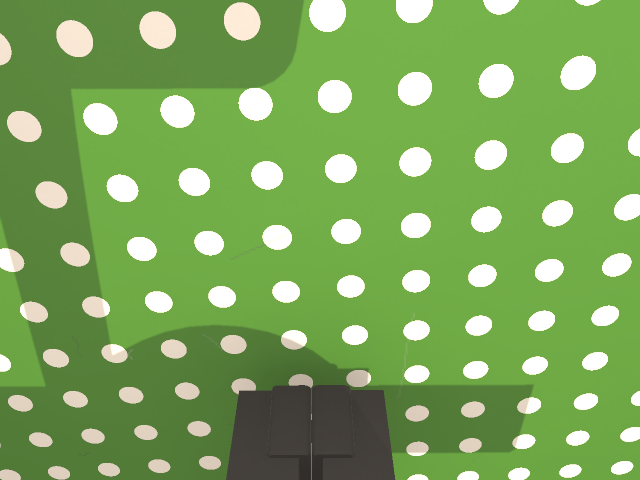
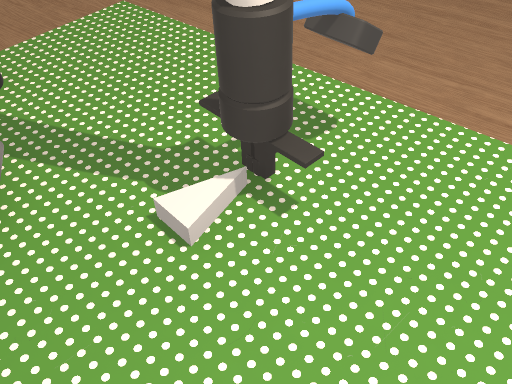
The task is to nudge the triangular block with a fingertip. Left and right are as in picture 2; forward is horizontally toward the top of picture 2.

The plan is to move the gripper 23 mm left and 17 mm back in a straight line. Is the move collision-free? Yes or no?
No
